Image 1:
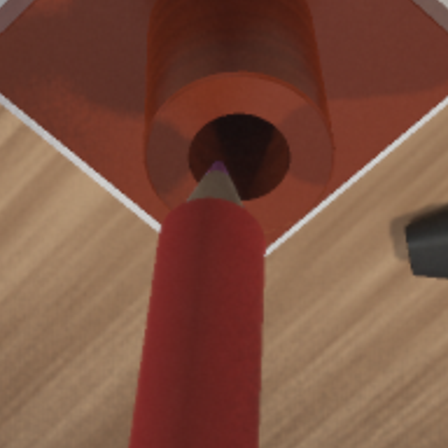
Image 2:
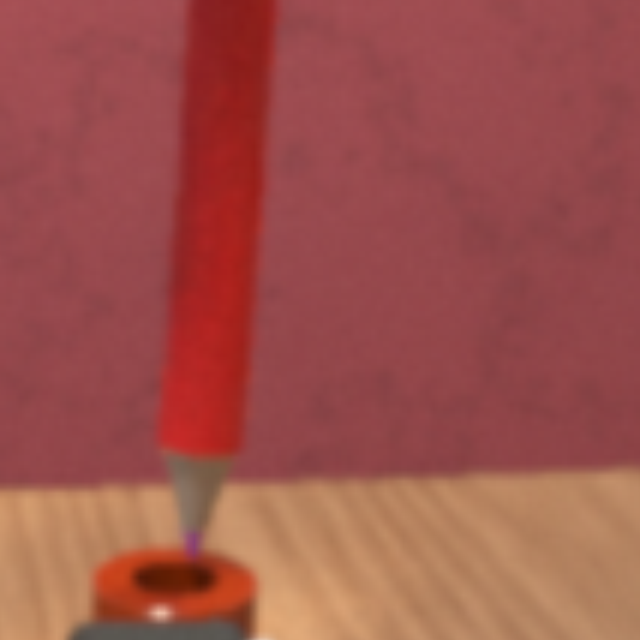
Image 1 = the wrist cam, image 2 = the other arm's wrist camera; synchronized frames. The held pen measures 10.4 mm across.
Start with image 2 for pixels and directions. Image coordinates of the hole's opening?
(175, 578)

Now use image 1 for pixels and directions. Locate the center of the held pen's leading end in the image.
(218, 165)

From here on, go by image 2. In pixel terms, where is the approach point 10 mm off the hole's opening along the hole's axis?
(177, 501)

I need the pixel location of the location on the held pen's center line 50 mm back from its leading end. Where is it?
(223, 143)

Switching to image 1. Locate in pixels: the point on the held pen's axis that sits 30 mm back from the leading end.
(202, 350)

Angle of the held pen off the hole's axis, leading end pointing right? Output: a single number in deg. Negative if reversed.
+4

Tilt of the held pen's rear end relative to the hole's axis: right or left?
Left

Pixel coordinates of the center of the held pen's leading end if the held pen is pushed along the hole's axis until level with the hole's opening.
(217, 152)

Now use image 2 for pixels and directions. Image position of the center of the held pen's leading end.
(191, 555)

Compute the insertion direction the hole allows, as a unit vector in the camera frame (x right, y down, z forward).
[0.00, 0.96, 0.29]

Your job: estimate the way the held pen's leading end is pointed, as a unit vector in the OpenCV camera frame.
[-0.05, 0.97, 0.24]

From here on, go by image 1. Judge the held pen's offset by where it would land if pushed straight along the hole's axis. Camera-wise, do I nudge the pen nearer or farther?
farther

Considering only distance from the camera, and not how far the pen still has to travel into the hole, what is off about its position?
It is too close to the camera

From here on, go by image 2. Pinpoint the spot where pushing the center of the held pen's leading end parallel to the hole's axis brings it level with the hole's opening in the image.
(191, 574)

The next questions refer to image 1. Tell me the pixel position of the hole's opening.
(239, 157)

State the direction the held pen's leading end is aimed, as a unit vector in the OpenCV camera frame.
[0.14, -0.38, 0.92]

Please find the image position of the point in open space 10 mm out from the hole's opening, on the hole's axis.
(242, 211)
